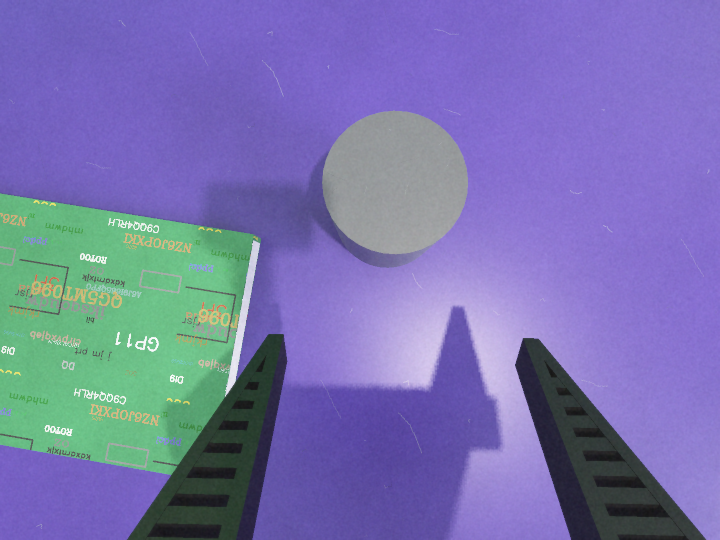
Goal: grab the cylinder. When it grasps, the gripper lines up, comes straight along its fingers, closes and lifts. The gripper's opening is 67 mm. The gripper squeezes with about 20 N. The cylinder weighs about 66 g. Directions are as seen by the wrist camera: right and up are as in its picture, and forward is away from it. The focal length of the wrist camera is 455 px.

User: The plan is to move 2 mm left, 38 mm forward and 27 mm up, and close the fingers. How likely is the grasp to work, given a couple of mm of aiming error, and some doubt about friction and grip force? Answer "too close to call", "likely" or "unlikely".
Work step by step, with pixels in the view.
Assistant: Open fingertips: (296, 257) and (477, 260)
Their height above the table: 14 mm
Way in: clear.
The fingers overlap it by 10 mm from their tips.
They only catch its edge, so the first finger pushes it aside.
Answer: unlikely

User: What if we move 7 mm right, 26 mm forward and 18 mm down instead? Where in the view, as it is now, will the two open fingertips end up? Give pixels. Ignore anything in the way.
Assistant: (319, 386) and (513, 390)

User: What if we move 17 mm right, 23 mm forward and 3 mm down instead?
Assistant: (347, 345) and (545, 348)
